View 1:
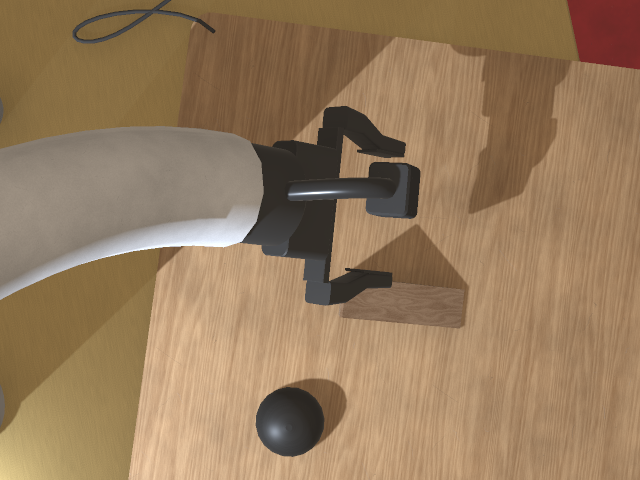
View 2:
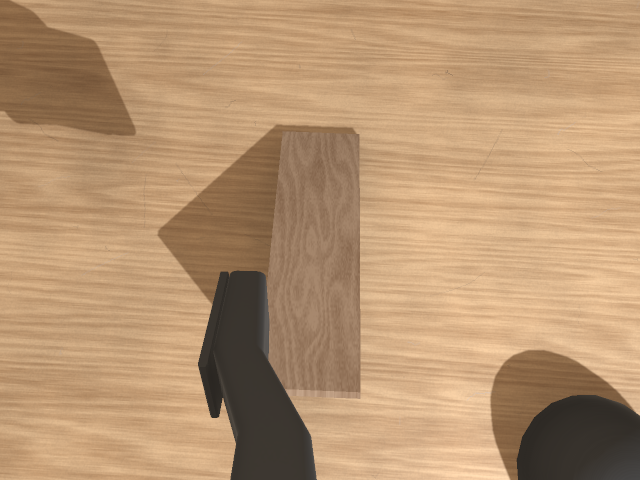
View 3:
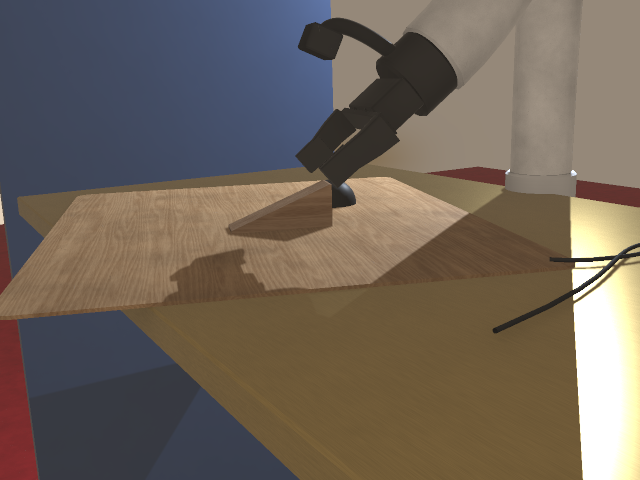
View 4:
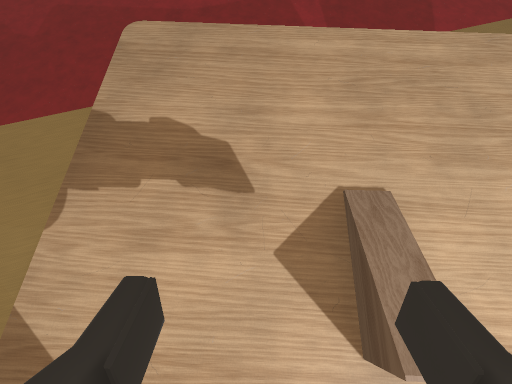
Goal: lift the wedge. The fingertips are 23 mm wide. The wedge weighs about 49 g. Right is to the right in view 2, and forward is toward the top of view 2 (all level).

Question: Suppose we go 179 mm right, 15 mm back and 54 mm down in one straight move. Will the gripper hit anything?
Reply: Yes.
